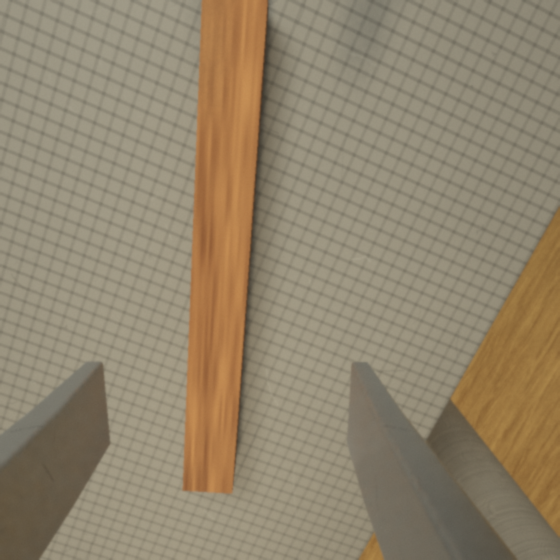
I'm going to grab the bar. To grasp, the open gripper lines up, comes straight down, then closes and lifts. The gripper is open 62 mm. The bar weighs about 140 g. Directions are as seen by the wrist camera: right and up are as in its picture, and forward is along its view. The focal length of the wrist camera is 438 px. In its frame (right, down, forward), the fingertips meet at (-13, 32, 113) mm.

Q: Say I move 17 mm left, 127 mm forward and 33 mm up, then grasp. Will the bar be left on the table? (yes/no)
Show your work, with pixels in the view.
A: Open fingertips: (168, 277) and (282, 278)
Their height above the table: 22 mm
Way in: clear.
The fingers overlap it by 7 mm from their tips.
Width at the pads: 30 mm
Once gripped, the pads press on it head-on.
Weight: about 140 g
Center of mass: (222, 270), 3 mm horizontally from the middle of where it's gripped
The pads can hold that.
Answer: no

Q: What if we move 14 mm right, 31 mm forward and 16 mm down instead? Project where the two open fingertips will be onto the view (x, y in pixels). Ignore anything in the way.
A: (186, 426) and (375, 426)

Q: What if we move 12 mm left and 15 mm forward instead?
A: (85, 389) and (299, 389)

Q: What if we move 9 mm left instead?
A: (72, 404) and (315, 404)

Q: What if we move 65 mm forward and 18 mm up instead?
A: (170, 313) and (323, 314)
